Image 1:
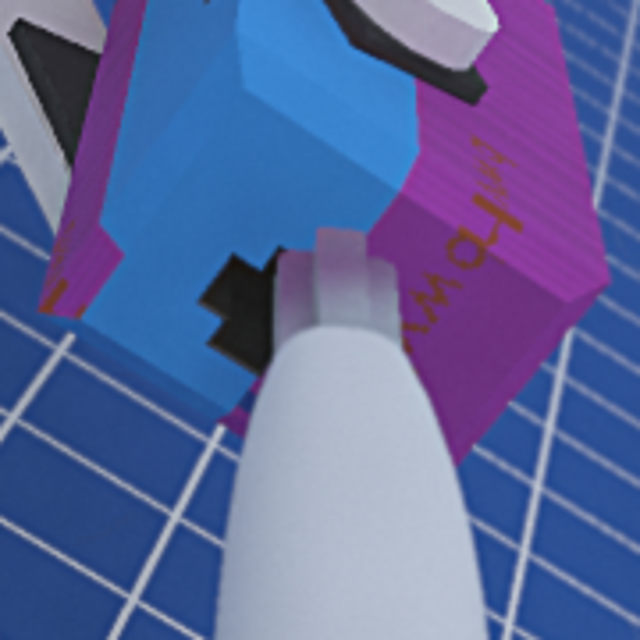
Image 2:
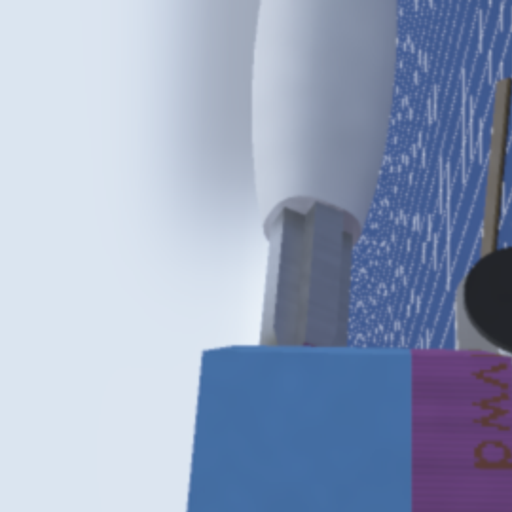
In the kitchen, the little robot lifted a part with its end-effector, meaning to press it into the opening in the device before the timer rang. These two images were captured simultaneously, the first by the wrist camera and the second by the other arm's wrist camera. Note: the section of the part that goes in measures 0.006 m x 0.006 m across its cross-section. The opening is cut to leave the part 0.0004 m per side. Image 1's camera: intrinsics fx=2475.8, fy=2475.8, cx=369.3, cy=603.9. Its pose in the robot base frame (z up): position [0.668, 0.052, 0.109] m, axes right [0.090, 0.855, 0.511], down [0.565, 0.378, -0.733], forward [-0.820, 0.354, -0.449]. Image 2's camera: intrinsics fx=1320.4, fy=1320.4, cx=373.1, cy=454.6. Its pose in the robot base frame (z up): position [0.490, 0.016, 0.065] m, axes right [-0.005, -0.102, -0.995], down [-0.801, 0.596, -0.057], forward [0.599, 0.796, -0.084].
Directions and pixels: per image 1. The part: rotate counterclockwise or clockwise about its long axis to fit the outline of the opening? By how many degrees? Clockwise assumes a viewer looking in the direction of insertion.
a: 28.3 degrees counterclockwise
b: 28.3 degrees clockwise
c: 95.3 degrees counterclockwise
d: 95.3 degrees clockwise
b

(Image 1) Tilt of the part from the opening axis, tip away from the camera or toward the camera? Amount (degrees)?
Toward, 2.2 degrees

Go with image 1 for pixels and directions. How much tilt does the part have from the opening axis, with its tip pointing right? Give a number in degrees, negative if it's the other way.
-1.4

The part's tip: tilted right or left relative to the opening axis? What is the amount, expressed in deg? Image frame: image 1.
Left, 1.4 degrees

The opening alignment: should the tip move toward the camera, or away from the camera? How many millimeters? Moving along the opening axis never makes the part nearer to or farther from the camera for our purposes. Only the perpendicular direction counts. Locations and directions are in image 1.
Away, 4.8 mm
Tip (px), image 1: (334, 270)
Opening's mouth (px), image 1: (269, 312)
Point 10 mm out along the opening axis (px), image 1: (263, 397)
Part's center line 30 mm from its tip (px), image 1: (345, 595)
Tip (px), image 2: (301, 363)
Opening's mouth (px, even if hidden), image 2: (381, 416)
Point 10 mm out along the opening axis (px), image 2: (382, 304)
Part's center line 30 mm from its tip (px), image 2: (323, 85)
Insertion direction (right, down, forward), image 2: [-0.01, 0.85, -0.52]
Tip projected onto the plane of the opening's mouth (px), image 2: (299, 416)
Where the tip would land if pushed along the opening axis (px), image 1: (334, 234)

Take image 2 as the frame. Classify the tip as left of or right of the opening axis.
Left

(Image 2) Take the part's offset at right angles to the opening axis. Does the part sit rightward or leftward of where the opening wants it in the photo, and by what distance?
Leftward, 5.8 mm

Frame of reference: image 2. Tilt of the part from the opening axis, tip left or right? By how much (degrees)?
Left, 1.2 degrees

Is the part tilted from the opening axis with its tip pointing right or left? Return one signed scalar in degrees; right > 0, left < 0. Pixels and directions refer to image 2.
-1.2
